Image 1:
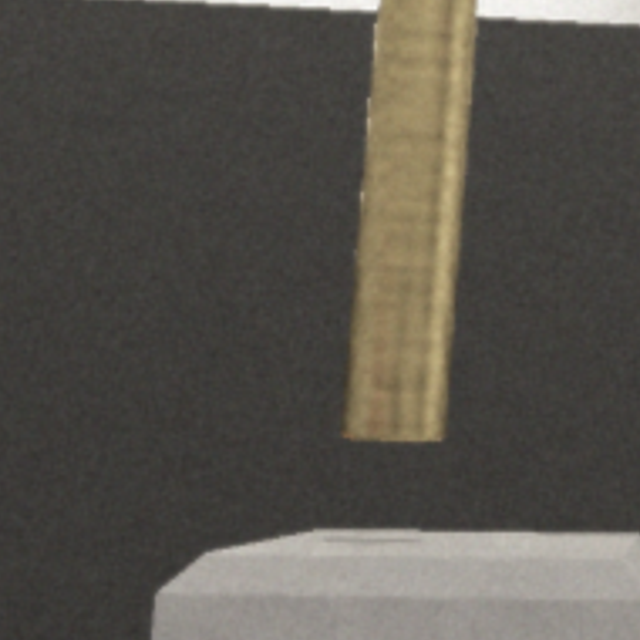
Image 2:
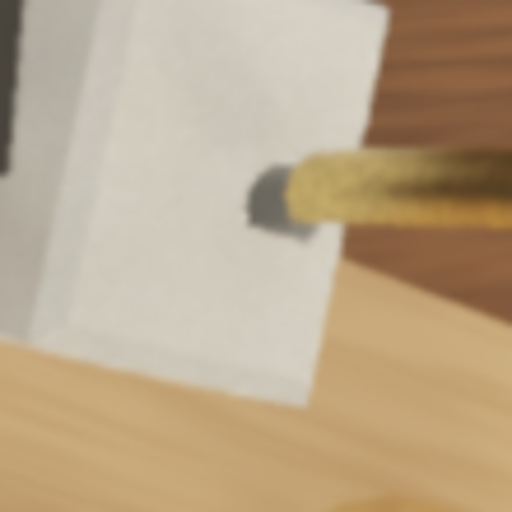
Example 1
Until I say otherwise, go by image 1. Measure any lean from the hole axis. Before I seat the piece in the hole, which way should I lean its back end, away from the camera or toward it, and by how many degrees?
Away from the camera, by 2 degrees.
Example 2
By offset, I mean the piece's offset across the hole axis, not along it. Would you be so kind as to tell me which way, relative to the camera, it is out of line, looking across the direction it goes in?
Toward the camera
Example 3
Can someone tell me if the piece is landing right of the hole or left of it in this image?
It's landing right of it.
